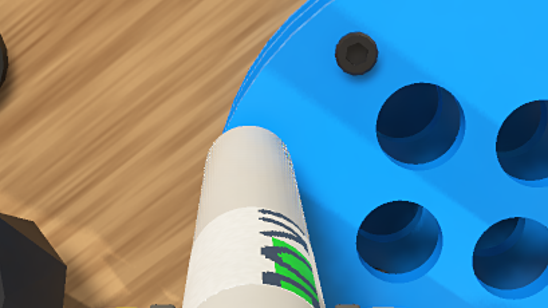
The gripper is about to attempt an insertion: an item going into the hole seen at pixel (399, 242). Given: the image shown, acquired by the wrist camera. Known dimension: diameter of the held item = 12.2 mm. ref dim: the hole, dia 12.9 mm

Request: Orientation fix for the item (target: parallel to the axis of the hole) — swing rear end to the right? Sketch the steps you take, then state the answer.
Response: Tip at (248, 167)
50 mm back along its center line: (252, 283)
If it were straight, that would be at (230, 277)
The difference has a component of 21.7 px to the right
At about 10.69 px/mm, that's 21.7 / 10.69 = 2.0 mm
Its rear end leans asin(2.0 / 50) = 2° that way, so its tip points to the left
=> no

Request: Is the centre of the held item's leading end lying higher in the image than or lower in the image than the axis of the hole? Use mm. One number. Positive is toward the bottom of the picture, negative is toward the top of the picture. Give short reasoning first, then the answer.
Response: Tip at (248, 167), hole at (399, 242)
Gap along the axis ≈ 6.3 mm
Pushed straight in, it lands at (250, 158)
Its miss has a component of 82.6 px toward the top of the picture
Scale that way ≈ 6.59 px/mm
Offset = 82.6 / 6.59 = 12.5 mm
=> -12.5

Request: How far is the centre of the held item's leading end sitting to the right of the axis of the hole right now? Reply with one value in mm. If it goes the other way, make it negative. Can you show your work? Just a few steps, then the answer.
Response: Tip at (248, 167), hole at (399, 242)
Gap along the axis ≈ 6.3 mm
Pushed straight in, it lands at (250, 158)
Its miss has a component of 151.1 px to the left
Scale that way ≈ 6.8 px/mm
Offset = 151.1 / 6.8 = 22.2 mm
=> -22.2

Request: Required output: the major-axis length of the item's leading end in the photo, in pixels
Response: 78 px

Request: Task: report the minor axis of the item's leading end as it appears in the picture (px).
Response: 76 px

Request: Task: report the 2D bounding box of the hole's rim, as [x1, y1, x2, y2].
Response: [356, 200, 442, 283]

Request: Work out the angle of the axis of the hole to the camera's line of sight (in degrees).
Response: 17 degrees

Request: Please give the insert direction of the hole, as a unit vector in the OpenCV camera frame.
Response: [0.04, -0.27, 0.96]

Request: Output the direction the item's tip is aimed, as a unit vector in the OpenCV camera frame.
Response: [0.00, -0.28, 0.96]

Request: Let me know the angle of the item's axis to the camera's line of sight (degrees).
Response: 13 degrees
